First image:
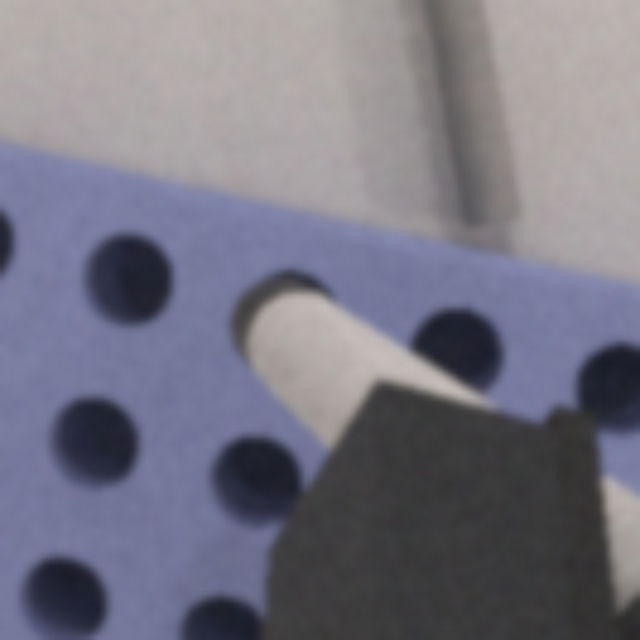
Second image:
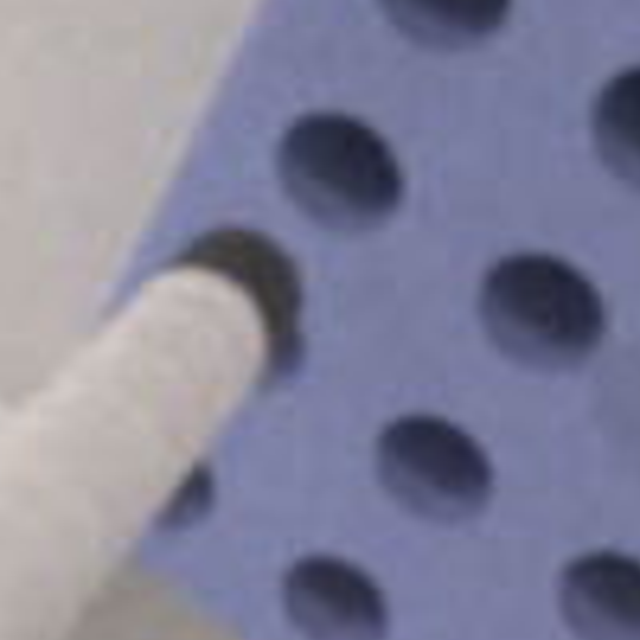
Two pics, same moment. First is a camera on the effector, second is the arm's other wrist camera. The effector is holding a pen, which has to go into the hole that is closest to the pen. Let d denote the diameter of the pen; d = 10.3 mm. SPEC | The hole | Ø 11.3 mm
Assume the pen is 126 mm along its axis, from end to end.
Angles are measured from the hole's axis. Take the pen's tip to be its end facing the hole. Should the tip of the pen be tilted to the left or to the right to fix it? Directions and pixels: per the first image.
The tip should be tilted to the right.
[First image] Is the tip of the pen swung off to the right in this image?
No.
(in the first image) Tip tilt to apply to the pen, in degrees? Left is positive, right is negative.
-16°
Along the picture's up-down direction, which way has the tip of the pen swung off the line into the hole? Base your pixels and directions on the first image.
Upward
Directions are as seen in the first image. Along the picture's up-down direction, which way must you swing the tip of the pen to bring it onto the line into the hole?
Downward
